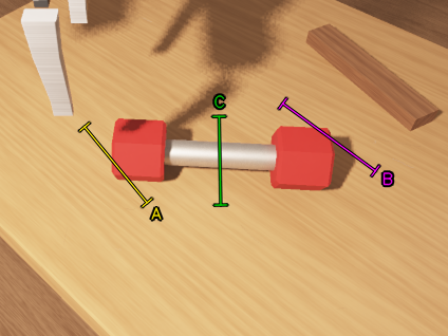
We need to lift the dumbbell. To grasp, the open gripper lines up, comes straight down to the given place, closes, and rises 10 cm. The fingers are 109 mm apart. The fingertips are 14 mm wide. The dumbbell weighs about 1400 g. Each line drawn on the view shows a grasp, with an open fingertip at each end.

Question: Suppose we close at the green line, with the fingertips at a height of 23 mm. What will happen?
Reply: It's held firmly, and lifts cleanly.
